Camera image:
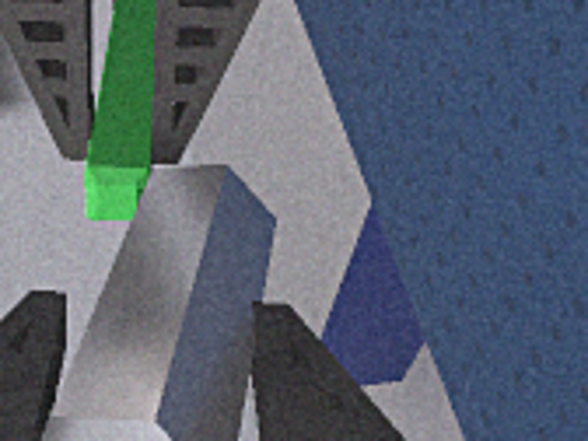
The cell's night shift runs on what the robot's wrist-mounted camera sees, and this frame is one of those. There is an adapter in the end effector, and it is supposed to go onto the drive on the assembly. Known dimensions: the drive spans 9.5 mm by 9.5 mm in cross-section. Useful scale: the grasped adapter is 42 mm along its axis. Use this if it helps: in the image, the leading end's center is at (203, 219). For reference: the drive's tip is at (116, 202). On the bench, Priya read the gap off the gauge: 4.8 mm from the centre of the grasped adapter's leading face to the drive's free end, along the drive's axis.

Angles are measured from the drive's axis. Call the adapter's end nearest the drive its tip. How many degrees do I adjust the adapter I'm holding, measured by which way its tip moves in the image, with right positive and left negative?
-12°

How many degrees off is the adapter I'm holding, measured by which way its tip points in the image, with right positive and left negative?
12°

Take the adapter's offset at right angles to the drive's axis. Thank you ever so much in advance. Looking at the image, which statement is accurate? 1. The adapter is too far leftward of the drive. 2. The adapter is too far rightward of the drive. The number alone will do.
2

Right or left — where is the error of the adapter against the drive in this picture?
Right

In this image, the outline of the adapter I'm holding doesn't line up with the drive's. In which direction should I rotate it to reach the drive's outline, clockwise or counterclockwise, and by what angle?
Clockwise, 14°.

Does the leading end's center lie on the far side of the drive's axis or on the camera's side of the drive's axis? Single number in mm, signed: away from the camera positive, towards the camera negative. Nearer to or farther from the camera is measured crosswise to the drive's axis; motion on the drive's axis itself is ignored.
-1
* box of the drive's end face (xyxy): [89, 178, 143, 225]
